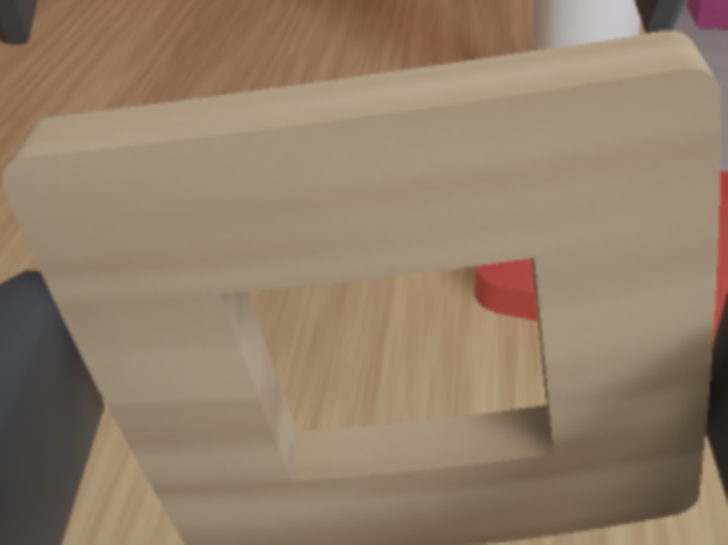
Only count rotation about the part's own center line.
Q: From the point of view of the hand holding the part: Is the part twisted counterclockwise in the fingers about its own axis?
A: Yes
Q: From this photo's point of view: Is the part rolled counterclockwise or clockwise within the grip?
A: Counterclockwise
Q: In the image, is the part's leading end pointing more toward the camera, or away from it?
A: Away
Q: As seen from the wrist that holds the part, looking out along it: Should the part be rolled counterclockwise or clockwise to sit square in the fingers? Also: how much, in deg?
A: 9 deg clockwise
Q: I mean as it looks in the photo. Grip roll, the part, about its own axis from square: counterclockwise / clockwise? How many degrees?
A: 9 deg counterclockwise
